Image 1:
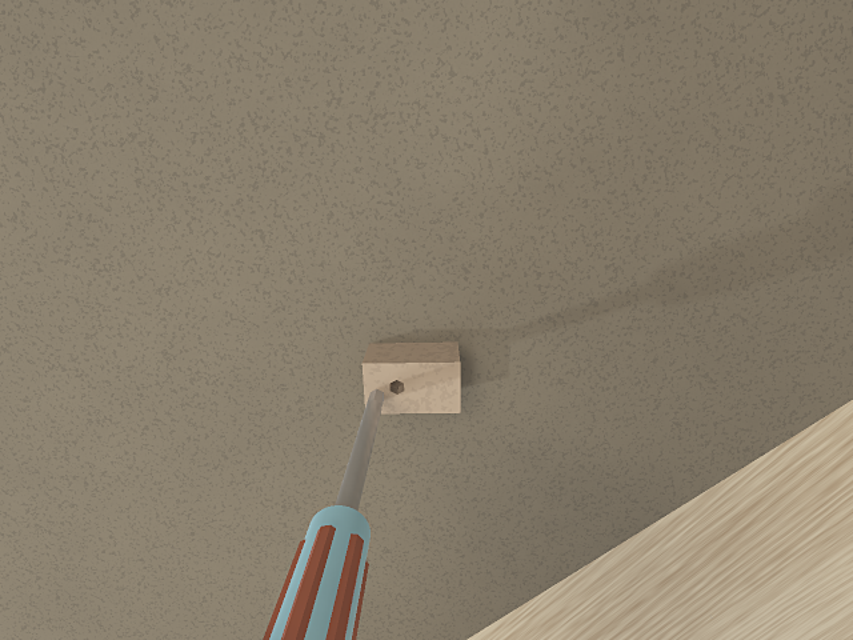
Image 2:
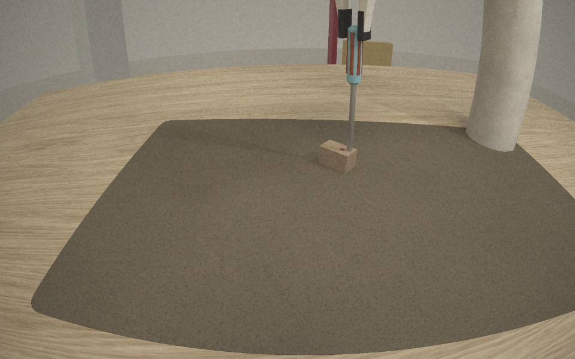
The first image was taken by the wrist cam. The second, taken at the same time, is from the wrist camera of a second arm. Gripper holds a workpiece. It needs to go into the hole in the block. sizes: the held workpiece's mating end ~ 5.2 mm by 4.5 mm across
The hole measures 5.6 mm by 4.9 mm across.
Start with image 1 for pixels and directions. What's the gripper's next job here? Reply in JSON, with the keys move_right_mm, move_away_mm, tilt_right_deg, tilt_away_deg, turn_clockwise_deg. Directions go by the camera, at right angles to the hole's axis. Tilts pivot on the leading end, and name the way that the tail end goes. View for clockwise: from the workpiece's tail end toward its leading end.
{"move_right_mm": 6.0, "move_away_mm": -4.3, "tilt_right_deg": 1, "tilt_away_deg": 4, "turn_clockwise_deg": 0}

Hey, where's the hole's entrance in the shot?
[396, 387]

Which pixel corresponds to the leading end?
[377, 395]

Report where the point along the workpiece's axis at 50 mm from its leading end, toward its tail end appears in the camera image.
[355, 476]

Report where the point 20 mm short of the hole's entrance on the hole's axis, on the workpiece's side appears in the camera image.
[392, 416]

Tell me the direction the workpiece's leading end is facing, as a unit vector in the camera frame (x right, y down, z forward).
[0.01, -0.25, 0.97]

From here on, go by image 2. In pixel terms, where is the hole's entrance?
[342, 149]

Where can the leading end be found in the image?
[349, 150]

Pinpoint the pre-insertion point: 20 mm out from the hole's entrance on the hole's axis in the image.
[344, 130]

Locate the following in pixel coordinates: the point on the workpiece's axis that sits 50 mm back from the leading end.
[352, 102]

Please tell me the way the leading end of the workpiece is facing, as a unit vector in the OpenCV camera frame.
[0.04, 0.82, 0.58]

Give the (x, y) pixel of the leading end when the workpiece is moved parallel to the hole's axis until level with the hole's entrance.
[349, 150]

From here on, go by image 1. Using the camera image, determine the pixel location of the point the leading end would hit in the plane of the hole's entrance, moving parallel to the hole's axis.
[377, 395]
